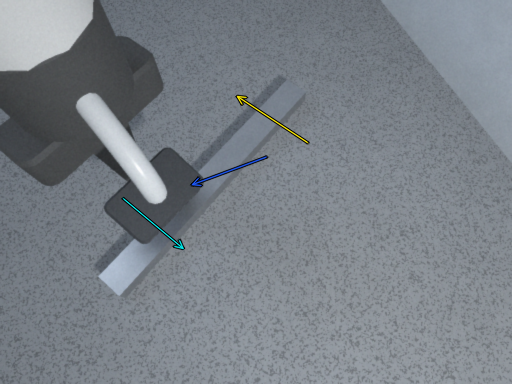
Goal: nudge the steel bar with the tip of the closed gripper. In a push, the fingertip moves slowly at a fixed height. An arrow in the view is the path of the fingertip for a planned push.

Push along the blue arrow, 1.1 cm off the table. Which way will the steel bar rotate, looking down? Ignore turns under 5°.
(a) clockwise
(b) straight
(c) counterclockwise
b
